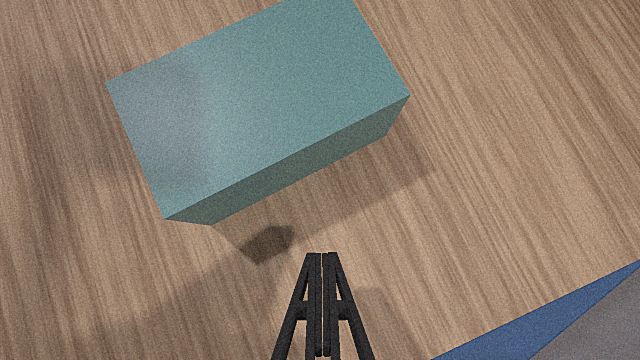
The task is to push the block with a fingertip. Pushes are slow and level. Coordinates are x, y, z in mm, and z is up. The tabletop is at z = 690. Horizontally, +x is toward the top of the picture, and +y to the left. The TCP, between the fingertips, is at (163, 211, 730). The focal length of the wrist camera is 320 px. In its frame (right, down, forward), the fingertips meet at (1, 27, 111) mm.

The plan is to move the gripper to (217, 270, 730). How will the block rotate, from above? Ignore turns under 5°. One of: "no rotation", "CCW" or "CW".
CW
